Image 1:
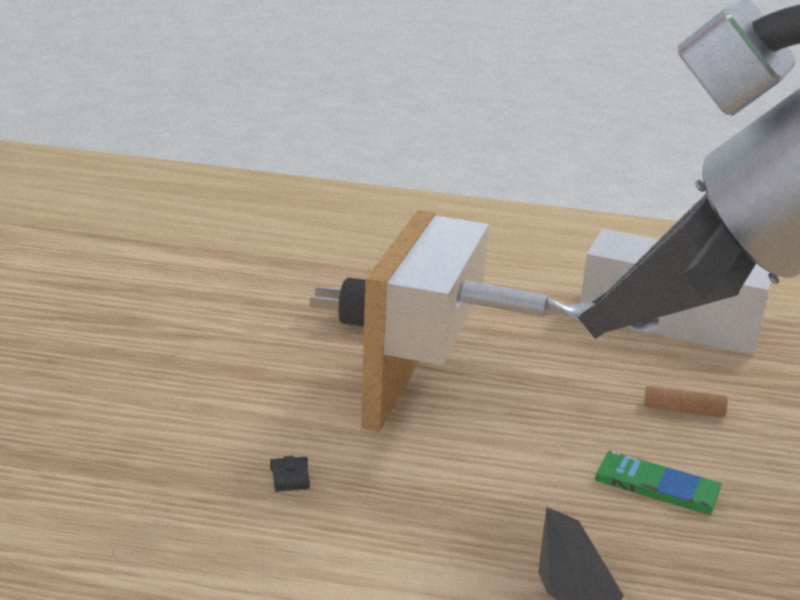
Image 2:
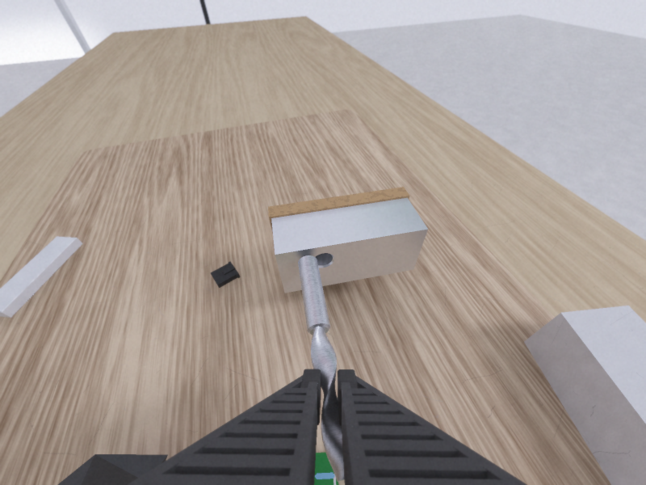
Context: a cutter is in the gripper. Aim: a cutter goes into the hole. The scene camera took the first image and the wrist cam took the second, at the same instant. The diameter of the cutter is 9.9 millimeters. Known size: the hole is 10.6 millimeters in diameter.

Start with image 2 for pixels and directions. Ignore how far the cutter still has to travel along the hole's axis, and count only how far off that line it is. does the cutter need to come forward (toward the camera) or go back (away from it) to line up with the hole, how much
back, 7 mm
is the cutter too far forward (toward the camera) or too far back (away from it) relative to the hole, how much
too far forward, 7 mm
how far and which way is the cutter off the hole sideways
8 mm left
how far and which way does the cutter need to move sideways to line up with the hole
8 mm right
